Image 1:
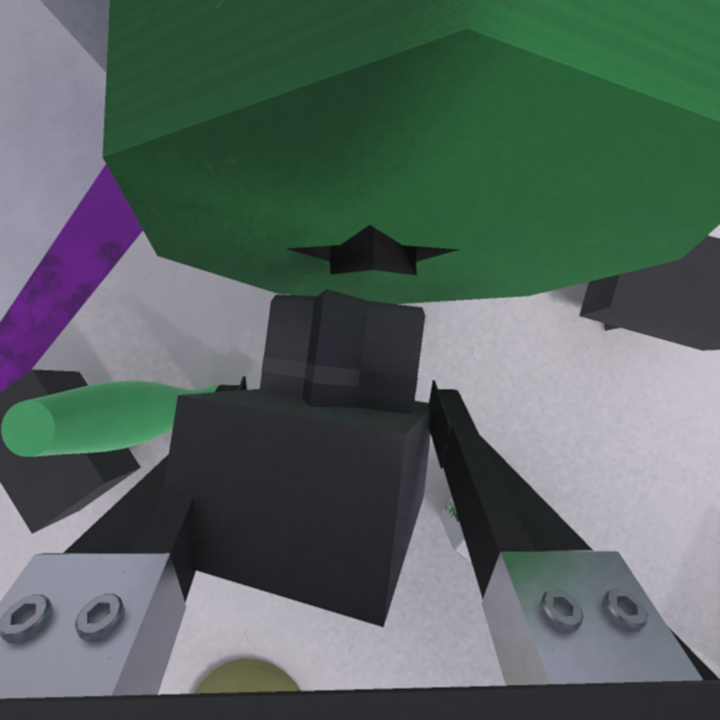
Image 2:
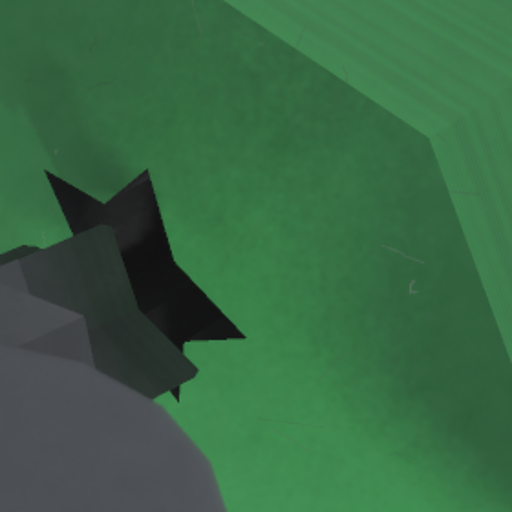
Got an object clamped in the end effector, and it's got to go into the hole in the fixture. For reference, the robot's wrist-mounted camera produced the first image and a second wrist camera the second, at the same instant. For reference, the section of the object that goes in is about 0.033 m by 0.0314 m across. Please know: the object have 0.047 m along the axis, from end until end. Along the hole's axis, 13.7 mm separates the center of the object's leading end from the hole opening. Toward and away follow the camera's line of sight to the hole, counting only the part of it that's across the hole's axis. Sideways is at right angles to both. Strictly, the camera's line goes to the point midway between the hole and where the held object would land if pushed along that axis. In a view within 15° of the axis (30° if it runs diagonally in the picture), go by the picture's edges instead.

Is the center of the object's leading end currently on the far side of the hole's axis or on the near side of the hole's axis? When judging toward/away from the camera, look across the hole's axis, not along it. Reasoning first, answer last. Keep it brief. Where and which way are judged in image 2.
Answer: Image 2: leading end at [108, 333], hole at [131, 276]
Image 1: leading end at [352, 304], hole at [372, 257]
Let g be the gap along the axis, d the offset away from image 2's camera, and s the offset downward in image 2
s ≈ 4.8 mm
In image 2 it looks 6.3 mm out along the axis: 0.86 g + 0.5 d - 0.01 s = 6.3
In image 1 it looks -4.1 mm across the axis (right is positive): 0.7 d + 0.72 s = -4.1
Solving: g = 13.7 mm, d = -10.8 mm
So: near side

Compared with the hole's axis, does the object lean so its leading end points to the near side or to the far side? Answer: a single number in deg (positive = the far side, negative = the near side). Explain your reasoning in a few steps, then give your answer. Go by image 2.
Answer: If it were straight, the object would be seen about 63° from end-on
It's seen about 60° from end-on
Its back end leans 63 - 60 = 3° to the near side, so its leading end points to the far side
So: 3

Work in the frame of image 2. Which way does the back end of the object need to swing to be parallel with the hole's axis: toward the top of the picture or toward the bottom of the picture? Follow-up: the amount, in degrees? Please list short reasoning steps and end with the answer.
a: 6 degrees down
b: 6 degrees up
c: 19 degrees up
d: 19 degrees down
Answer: Leading end at [108, 333]
10 mm back along its center line: [45, 363]
If it were straight, that would be at [47, 371]
The difference has a component of 8.1 px toward the top of the picture
At about 8.19 px/mm, that's 8.1 / 8.19 = 1.0 mm
Its back end leans asin(1.0 / 10) = 6° that way, so its leading end points toward the bottom of the picture
So: a

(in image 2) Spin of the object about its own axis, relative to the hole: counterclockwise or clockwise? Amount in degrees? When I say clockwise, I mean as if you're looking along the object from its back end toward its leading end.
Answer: counterclockwise, 12 degrees
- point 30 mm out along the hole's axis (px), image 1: [369, 380]
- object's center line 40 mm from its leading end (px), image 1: [328, 488]
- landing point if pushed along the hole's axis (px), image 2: [185, 284]
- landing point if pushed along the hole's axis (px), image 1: [353, 242]
